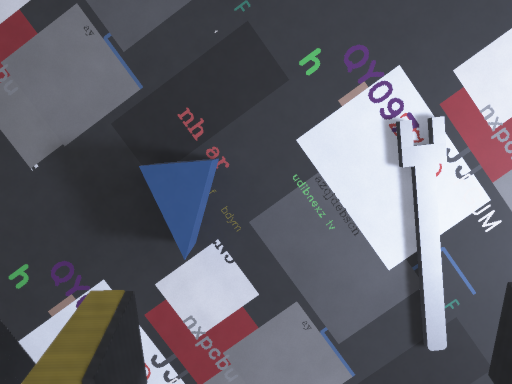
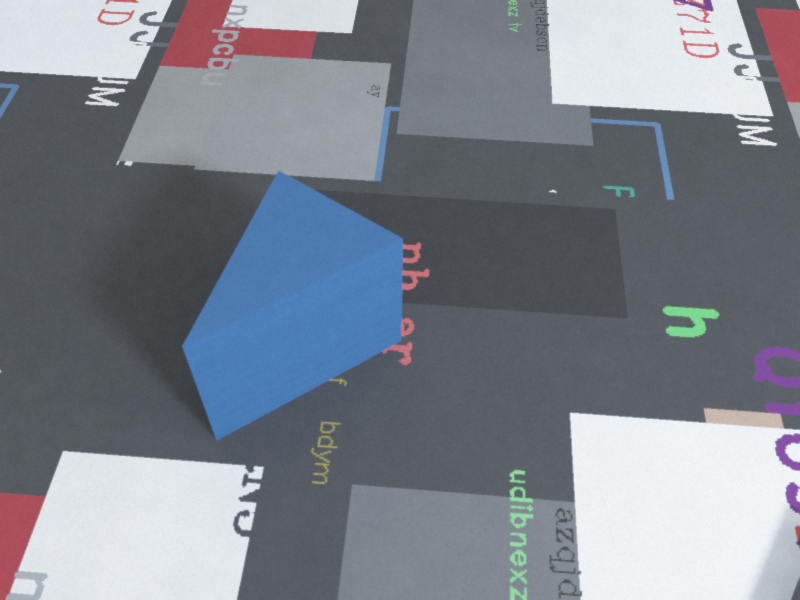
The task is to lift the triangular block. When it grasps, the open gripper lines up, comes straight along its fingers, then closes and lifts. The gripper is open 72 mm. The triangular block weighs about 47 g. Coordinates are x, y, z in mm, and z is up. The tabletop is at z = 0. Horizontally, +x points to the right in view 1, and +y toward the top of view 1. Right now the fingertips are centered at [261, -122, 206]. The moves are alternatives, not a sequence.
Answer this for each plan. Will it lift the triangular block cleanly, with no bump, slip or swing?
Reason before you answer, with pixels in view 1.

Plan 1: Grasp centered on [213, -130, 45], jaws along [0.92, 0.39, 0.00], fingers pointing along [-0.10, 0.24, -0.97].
Open fingertips: [138, 252] and [253, 205]
Their height above the table: 45 mm
Way in: clear.
The fingers overlap it by 3 mm from their tips.
They meet a corner or a slope.
That's too steep for friction to hold.
Answer: No.

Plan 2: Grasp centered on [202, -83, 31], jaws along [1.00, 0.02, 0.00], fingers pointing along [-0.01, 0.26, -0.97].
Open fingertips: [120, 148] and [241, 145]
Their height above the table: 31 mm
Way in: clear.
The fingers overlap it by 18 mm from their tips.
Width at the pads: 40 mm
Once gripped, the pads press on it head-on.
Weight: about 47 g
Center of mass: [185, 192]
The pads can hold that.
Answer: Yes.

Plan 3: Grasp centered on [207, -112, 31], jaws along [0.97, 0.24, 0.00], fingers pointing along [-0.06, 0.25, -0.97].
Open fingertips: [132, 208] and [247, 179]
Their height above the table: 31 mm
Way in: clear.
The fingers overlap it by 18 mm from their tips.
Width at the pads: 34 mm
Once gripped, the pads press on it about 20° from head-on.
Weight: about 47 g
Center of mass: [185, 192]
The pads can hold that.
Answer: Yes.

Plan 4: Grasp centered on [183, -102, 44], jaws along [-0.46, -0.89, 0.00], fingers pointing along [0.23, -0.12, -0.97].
Open fingertips: [116, 236] and [171, 124]
Their height above the table: 44 mm
Way in: clear.
The fingers overlap it by 2 mm from their tips.
They meet a corner or a slope.
That's too steep for friction to hold.
Answer: No.

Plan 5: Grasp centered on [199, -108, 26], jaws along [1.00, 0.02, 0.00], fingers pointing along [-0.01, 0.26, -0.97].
Open fingertips: [118, 188] and [235, 185]
Their height above the table: 26 mm
Way in: clear.
The fingers overlap it by 23 mm from their tips.
Width at the pads: 38 mm
Once gripped, the pads press on it about 20° from head-on.
Weight: about 47 g
Center of mass: [185, 192]
The pads can hold that.
Answer: Yes.

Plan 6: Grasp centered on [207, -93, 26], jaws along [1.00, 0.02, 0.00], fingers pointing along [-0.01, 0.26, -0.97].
Open fingertips: [130, 165] and [248, 162]
Their height above the table: 26 mm
Way in: clear.
The fingers overlap it by 22 mm from their tips.
Width at the pads: 41 mm
Once gripped, the pads press on it head-on.
Weight: about 47 g
Center of mass: [185, 192]
The pads can hold that.
Answer: Yes.

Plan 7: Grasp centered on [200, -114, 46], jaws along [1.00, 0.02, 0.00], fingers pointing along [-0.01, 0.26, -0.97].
Open fingertips: [110, 201] and [236, 198]
Their height above the table: 46 mm
Way in: clear.
The fingers overlap it by 2 mm from their tips.
They meet a corner or a slope.
That's too steep for friction to hold.
Answer: No.

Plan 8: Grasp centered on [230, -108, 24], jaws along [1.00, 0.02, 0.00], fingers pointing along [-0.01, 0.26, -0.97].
Open fingertips: [169, 187] and [286, 185]
Their height above the table: 24 mm
Way in: a finger hits the triangular block at [162, 212].
Answer: No.
